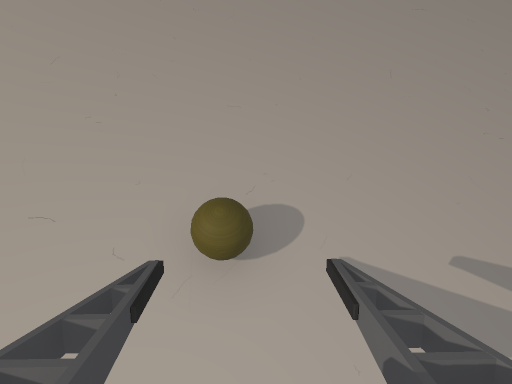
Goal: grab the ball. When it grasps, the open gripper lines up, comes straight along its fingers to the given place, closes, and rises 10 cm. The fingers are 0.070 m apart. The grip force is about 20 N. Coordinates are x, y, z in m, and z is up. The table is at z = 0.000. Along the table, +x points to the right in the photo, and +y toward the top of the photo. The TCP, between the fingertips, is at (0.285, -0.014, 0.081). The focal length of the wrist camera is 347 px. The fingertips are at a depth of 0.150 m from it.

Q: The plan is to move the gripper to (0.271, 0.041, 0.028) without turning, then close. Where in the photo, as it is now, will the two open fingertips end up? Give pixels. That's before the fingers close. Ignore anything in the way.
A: (172, 225) and (280, 224)

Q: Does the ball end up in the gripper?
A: Yes

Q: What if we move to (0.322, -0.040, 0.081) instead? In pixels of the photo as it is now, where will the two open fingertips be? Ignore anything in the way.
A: (251, 330) and (431, 327)

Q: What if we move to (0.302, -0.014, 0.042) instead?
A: (211, 301) and (345, 299)
